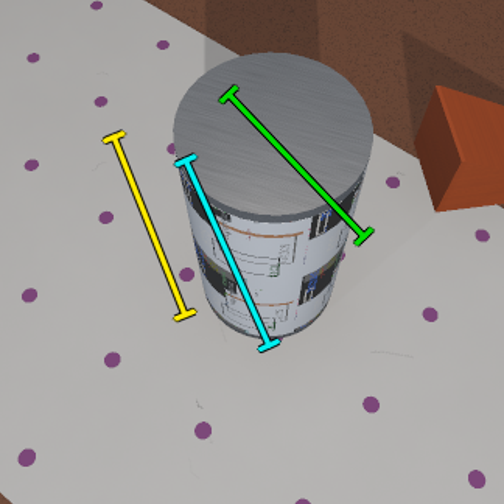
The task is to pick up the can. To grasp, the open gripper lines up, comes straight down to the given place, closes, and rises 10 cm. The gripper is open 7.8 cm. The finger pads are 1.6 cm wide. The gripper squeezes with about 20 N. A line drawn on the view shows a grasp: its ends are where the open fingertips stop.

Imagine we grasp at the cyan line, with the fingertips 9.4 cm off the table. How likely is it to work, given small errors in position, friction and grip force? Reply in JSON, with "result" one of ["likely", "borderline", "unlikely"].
{"result": "unlikely"}
